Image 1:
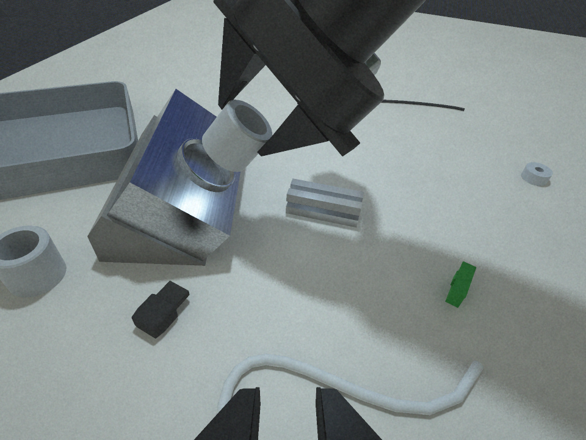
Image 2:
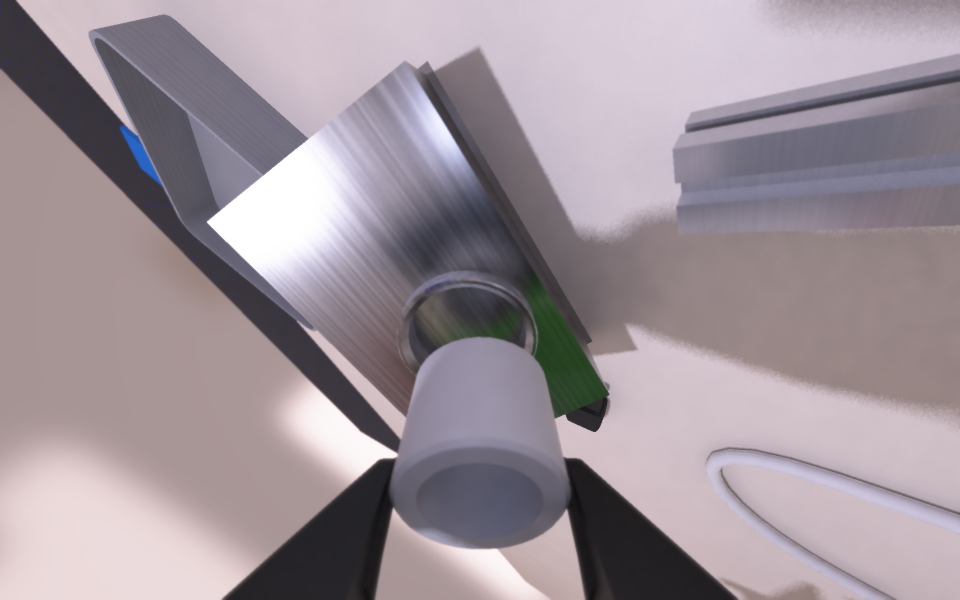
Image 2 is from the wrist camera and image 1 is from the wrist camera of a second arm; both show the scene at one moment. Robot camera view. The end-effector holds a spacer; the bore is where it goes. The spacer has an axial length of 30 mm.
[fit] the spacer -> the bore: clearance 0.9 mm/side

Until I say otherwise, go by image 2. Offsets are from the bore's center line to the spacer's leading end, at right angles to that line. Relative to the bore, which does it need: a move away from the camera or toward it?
toward

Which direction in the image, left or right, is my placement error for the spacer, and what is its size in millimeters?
Right, 4.2 mm
